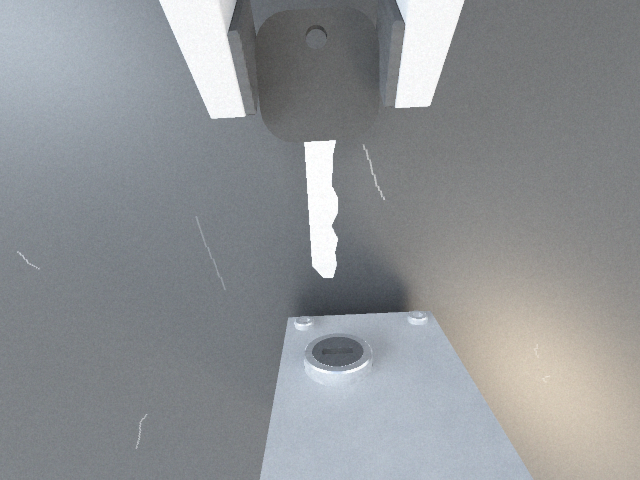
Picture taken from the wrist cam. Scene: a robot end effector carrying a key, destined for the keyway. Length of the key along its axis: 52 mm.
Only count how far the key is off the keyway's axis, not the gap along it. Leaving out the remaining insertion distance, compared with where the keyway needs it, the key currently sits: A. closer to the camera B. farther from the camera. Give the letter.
A
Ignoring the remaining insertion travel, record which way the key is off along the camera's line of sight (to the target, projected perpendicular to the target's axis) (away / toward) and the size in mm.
Toward, 3.3 mm
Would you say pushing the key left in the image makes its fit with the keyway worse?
Yes
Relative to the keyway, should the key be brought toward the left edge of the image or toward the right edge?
It should be brought toward the right edge.
